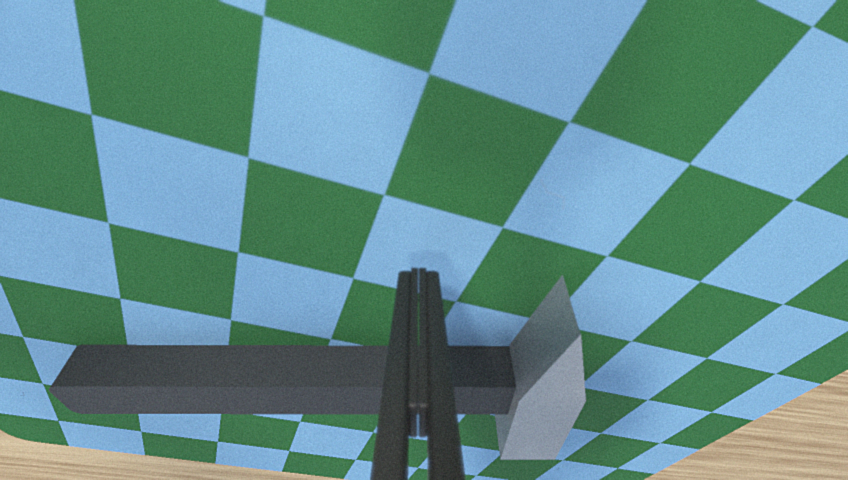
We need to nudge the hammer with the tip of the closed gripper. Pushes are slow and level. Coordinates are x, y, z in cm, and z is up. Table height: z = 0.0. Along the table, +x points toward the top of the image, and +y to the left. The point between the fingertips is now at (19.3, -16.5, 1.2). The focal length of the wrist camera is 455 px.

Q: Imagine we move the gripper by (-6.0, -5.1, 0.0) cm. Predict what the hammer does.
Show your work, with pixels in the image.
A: The push goes from (418, 285) to (561, 393).
In the image, it goes mostly right.
The center of mass is at (511, 390). Projected to the push's height, it's at (512, 394).
The push's line passes above the center of mass.
Pushing right, above the center of mass, turns it clockwise.
Answer: It slides, and turns clockwise by about 25° (seen from above).

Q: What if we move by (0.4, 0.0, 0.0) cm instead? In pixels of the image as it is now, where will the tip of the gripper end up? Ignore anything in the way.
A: (418, 275)
